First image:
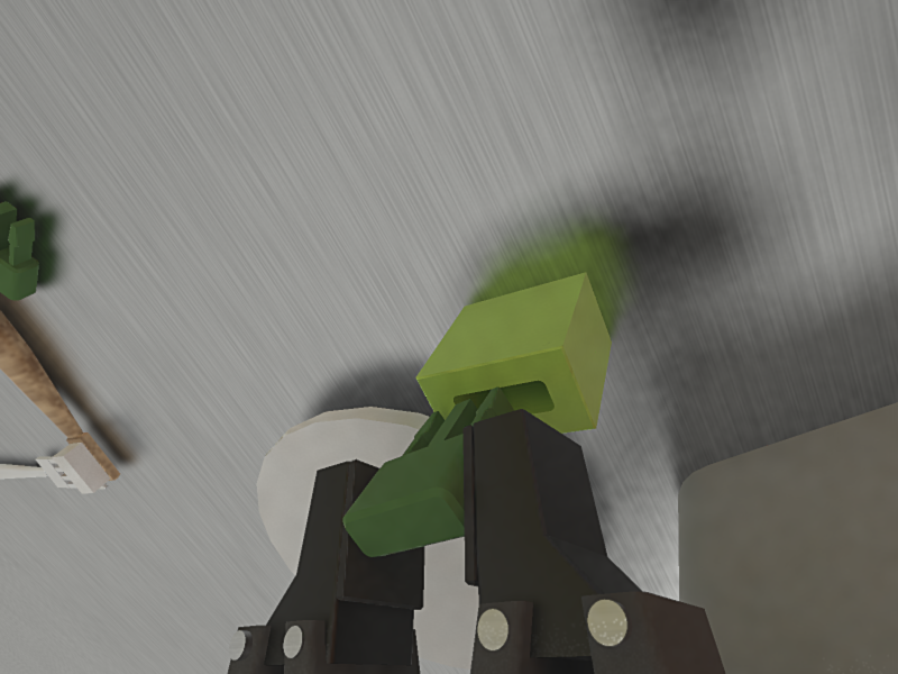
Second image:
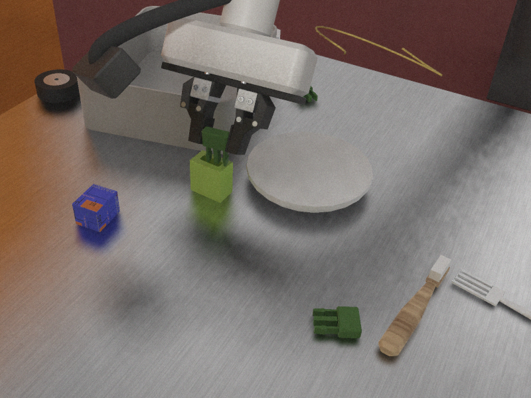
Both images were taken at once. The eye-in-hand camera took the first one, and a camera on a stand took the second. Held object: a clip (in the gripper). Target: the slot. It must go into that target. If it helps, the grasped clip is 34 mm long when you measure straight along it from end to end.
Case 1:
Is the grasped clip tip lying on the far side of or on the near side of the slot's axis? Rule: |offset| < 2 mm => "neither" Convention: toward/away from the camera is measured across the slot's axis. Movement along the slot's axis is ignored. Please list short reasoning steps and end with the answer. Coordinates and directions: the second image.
The second image: tip at (217, 162), slot at (211, 160)
The first image: tip at (472, 413), slot at (502, 403)
Let g be the gap along the axis, d the offset away from the second image's camera, and s the offset to the right in the second image
s ≈ 5.6 mm
In the second image it looks -1.0 mm out along the axis: 0.81 g + 0.58 d = -1.0
In the first image it looks -5.0 mm across the axis (right is positive): 0.97 d - 0.25 s = -5.0
Solving: g = 1.4 mm, d = -3.7 mm
Final answer: Near side
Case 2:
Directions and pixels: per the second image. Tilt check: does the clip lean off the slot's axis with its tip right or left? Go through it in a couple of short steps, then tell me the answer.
Tip at (217, 162)
30 mm back along its center line: (216, 135)
If it were straight, that would be at (217, 134)
The difference has a component of 1.6 px left
At about 1.16 px/mm, that's 1.6 / 1.16 = 1.4 mm
Its back end leans asin(1.4 / 30) = 3° that way, so its tip points right
Final answer: Right
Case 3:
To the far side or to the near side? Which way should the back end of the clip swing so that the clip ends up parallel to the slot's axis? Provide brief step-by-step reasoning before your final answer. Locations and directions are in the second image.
If it were straight, the clip would be seen about 54° from end-on
It's seen about 50° from end-on
Its back end leans 54 - 50 = 4° to the near side, so its tip points to the far side
Final answer: Far side
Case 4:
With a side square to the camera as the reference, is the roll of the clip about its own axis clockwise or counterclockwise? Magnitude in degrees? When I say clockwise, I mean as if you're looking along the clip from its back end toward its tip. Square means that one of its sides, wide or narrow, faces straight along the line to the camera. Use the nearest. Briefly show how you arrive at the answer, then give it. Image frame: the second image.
Across its tip, its midline runs from (208, 159) to (227, 164)
Square to the camera, that would run from (207, 162) to (227, 161)
So it's rolled about 26° clockwise
Final answer: 26° clockwise
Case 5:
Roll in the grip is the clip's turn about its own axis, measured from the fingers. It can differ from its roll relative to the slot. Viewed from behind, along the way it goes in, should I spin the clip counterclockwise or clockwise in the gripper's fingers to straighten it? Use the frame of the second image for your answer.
clockwise
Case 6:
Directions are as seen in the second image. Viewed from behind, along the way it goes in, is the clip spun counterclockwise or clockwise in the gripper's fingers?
counterclockwise
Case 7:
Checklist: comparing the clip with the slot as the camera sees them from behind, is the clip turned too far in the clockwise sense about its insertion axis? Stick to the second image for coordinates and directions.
No
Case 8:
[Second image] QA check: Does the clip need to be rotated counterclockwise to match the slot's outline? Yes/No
No
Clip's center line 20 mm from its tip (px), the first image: (435, 472)
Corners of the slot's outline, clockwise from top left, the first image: (450, 396), (543, 379), (556, 410), (465, 424)
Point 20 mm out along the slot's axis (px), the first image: (473, 469)
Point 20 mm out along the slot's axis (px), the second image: (211, 142)
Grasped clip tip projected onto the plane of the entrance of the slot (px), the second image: (217, 163)
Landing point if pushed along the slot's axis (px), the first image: (474, 408)
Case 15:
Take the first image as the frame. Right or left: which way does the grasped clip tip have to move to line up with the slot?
Right
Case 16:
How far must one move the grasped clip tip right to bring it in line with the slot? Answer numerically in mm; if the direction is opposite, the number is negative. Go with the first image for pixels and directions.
4.8
